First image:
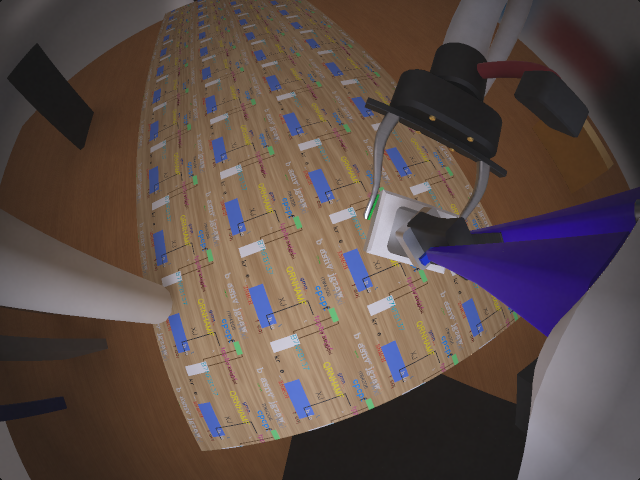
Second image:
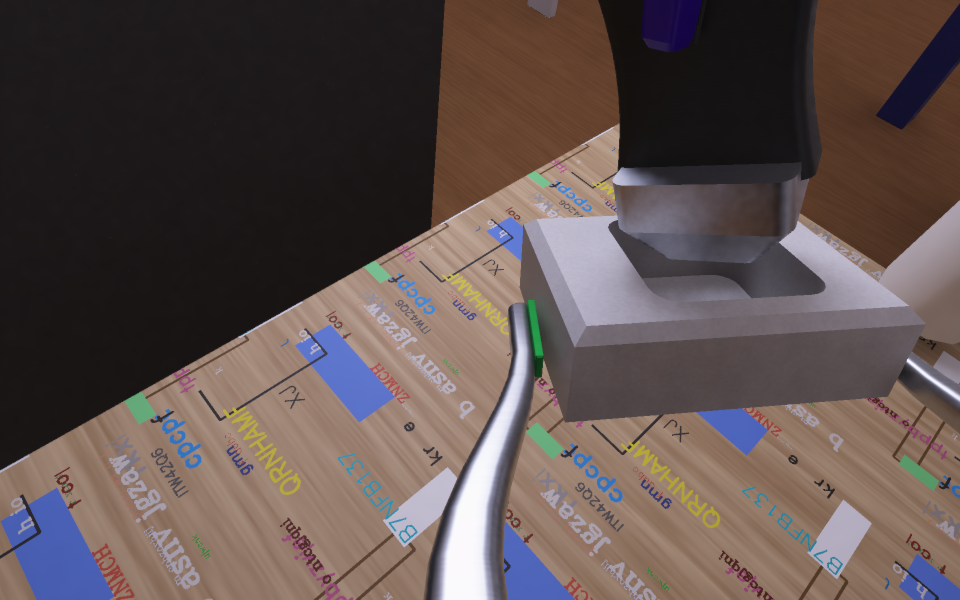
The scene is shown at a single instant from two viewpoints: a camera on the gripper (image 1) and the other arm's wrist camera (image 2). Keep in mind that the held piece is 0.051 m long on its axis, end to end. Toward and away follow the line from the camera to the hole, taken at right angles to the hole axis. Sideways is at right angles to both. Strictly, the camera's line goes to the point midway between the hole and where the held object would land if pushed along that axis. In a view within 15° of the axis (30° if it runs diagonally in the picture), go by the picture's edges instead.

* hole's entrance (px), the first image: (413, 234)
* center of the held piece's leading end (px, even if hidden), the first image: (413, 234)
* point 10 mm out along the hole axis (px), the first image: (418, 235)
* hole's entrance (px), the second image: (708, 252)
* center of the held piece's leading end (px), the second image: (717, 239)
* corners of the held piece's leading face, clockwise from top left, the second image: (685, 218), (770, 220), (755, 263), (663, 258)
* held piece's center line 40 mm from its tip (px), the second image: (708, 21)
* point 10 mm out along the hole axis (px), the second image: (720, 206)
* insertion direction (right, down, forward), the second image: [-0.01, 0.84, 0.55]
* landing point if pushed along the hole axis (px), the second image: (714, 251)
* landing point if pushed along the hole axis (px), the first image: (411, 234)
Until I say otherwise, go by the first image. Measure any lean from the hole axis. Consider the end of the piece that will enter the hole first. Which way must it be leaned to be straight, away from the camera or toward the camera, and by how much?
Away from the camera, 14.0°
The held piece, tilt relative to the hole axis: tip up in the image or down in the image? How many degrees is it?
up, 5.2 degrees
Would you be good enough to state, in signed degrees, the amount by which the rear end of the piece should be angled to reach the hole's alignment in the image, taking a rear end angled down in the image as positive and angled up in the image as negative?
-5.2°
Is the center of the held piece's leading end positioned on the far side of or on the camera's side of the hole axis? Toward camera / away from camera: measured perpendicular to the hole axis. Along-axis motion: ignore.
camera's side
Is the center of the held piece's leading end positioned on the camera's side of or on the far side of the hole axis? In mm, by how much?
camera's side, 1.4 mm
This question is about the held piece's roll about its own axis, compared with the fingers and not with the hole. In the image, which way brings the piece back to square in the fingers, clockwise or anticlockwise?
clockwise
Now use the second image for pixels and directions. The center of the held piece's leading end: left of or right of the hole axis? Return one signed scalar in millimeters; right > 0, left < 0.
+1.1
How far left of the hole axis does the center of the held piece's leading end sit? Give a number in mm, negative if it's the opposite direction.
-1.1
